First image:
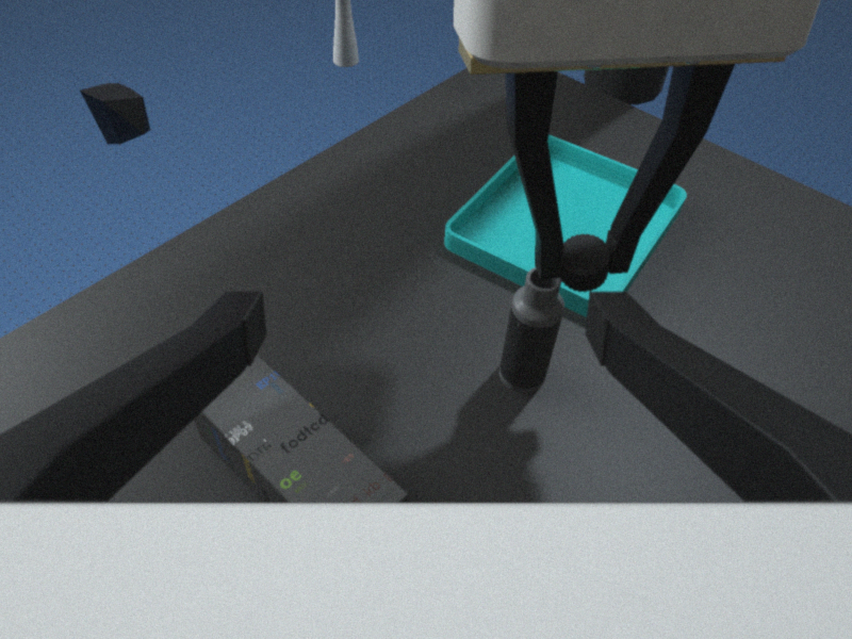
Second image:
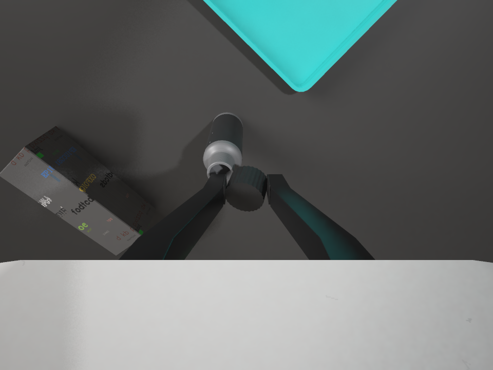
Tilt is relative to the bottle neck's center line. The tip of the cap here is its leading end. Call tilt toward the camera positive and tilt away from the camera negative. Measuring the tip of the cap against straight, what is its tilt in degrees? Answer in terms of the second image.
+11°
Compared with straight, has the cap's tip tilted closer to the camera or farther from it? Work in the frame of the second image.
Closer to the camera.
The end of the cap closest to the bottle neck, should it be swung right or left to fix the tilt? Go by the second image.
It should be swung left.
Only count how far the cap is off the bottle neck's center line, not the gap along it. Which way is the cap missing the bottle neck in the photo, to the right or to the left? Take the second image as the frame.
It's missing it to the right.
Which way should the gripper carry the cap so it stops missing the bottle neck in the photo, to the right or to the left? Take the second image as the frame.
It should carry it to the left.
